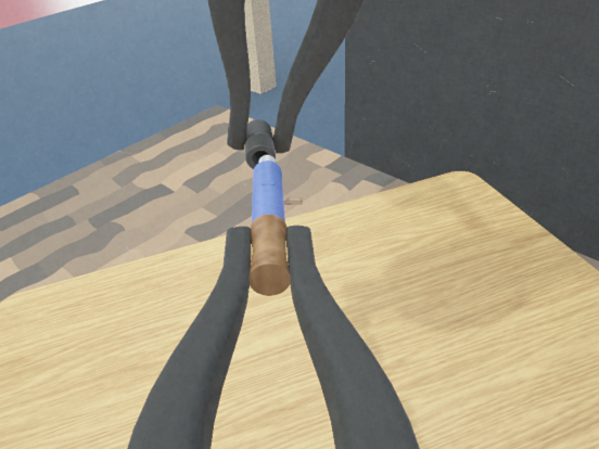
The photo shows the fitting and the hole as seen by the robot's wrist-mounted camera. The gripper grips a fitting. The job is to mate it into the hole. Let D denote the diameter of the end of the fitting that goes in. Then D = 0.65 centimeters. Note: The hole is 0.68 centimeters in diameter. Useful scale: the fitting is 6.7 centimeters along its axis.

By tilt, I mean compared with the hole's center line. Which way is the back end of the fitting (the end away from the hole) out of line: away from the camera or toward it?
Toward it

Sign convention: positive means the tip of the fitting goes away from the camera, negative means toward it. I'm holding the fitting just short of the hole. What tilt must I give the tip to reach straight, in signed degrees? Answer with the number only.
-3

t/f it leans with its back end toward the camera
true

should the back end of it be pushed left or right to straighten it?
right

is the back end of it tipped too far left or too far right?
left

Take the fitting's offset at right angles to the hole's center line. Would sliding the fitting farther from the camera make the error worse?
No

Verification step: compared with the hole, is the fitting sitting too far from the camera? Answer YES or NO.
NO

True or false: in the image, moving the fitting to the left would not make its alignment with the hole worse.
True

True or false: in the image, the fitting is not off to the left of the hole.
True

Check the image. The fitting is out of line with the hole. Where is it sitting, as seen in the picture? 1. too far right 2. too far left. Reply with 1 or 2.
1
